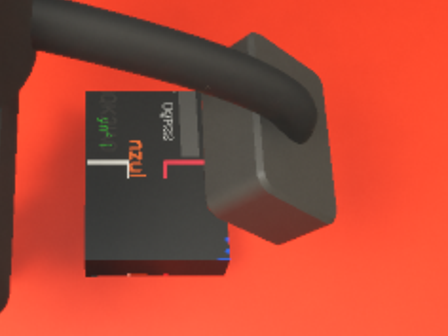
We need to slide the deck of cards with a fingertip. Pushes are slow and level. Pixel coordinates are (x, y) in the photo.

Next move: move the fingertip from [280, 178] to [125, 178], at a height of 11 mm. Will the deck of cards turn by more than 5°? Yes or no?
No
